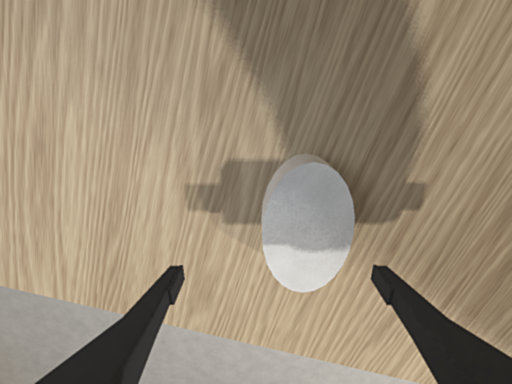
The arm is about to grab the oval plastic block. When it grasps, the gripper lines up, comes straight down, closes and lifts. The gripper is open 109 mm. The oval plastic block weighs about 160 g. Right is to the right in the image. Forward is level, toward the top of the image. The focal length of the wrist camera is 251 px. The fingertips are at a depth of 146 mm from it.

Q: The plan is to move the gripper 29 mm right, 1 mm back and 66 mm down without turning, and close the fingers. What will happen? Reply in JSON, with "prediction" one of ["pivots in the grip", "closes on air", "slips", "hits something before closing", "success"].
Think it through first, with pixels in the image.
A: Open fingertips: [241, 221] and [372, 220]
Their height above the table: 10 mm
Way in: clear.
The fingers overlap it by 20 mm from their tips.
Width at the pads: 69 mm
Once gripped, the pads press on it head-on.
Weight: about 160 g
Center of mass: [304, 224], 2 mm horizontally from the middle of where it's gripped
The pads can hold that.
Answer: {"prediction": "success"}
